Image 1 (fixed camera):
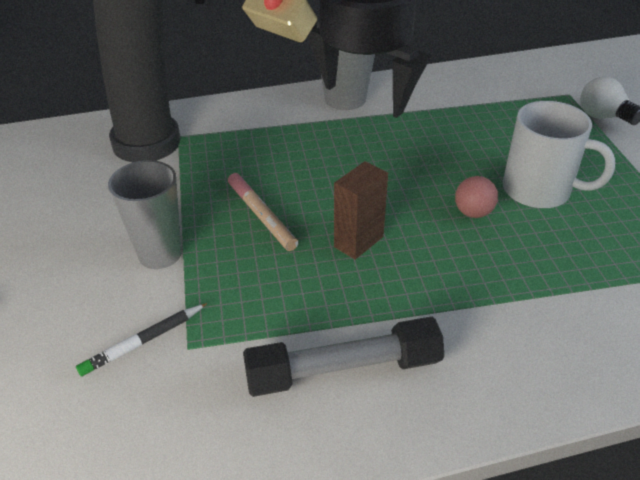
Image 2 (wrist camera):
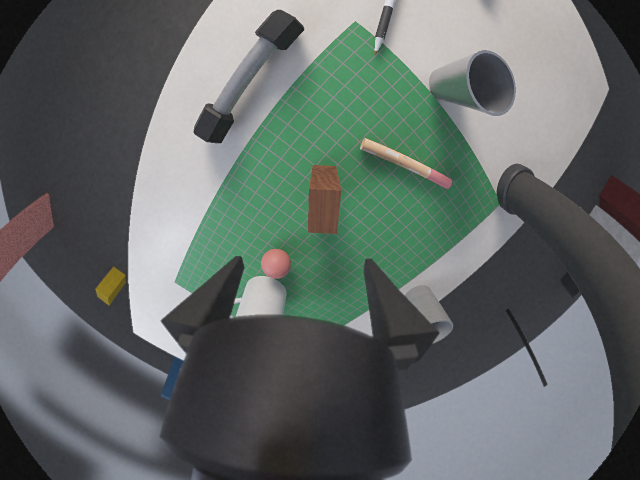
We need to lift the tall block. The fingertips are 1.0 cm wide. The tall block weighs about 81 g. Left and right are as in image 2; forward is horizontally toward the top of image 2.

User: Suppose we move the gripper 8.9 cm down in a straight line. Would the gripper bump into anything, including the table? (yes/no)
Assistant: no
